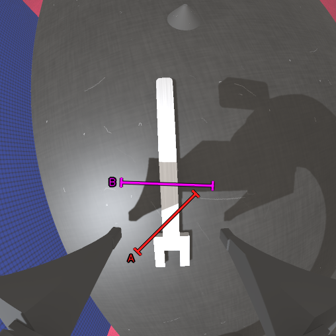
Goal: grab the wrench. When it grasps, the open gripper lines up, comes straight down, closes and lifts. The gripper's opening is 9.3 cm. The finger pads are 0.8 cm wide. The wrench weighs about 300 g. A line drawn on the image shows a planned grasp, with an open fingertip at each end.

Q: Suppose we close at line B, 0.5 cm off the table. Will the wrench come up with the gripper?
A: Yes
